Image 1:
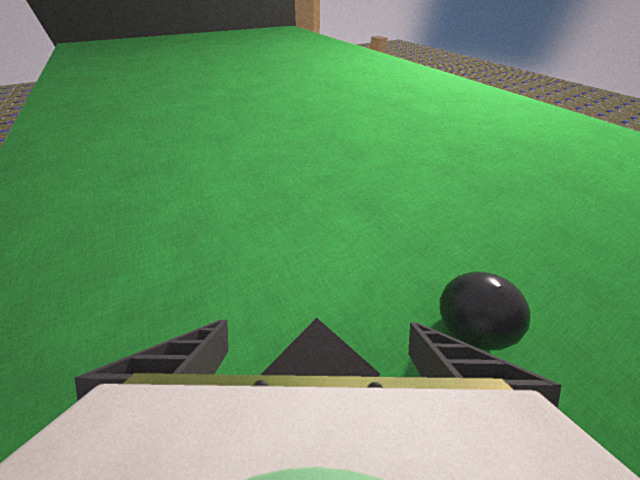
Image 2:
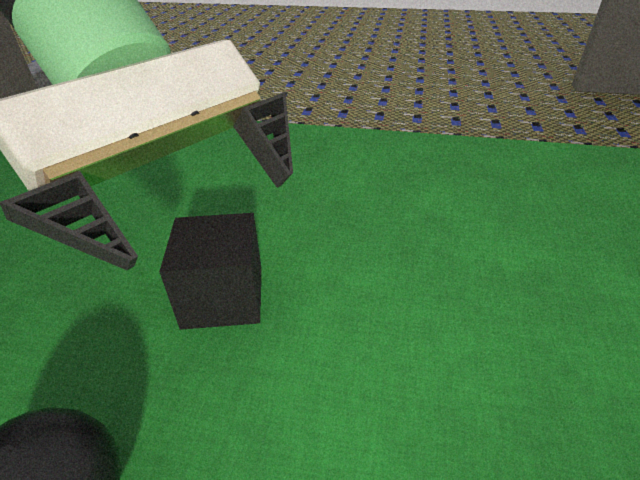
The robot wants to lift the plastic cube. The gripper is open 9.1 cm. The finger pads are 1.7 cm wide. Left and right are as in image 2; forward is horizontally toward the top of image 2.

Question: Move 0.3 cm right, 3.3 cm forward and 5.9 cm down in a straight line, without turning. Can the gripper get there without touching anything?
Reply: No
